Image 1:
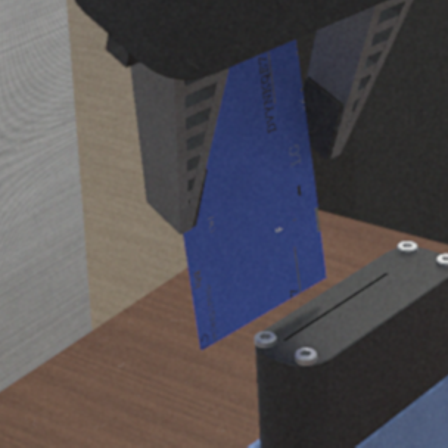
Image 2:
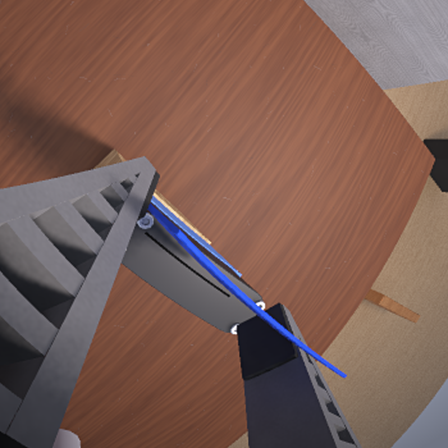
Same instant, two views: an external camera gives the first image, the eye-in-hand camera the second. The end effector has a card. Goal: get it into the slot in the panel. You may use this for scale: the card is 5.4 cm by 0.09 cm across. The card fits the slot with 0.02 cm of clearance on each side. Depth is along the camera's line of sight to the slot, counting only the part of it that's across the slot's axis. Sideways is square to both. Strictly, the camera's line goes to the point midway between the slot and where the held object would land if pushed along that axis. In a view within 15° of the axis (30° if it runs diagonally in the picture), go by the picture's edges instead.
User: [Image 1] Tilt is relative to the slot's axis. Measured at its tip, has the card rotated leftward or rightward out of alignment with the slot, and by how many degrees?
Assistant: Rightward, 5°
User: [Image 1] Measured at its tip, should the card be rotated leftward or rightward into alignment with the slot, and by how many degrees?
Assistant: Leftward, 5°
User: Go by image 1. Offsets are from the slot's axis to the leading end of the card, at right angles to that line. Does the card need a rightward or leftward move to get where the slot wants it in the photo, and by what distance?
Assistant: Rightward, 22.7 mm
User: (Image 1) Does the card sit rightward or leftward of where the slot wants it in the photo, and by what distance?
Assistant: Leftward, 22.7 mm
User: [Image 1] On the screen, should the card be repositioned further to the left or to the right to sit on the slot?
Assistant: It should be repositioned further to the right.
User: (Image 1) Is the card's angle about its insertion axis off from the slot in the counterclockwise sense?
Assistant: No.
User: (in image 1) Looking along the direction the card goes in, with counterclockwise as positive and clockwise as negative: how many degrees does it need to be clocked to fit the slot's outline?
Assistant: 6°
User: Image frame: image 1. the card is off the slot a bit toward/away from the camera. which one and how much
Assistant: toward, 14.4 mm
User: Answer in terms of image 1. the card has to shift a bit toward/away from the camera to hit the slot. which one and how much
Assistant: away, 14.4 mm
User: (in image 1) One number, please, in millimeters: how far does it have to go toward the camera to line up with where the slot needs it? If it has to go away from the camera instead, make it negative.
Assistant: -14.4 mm
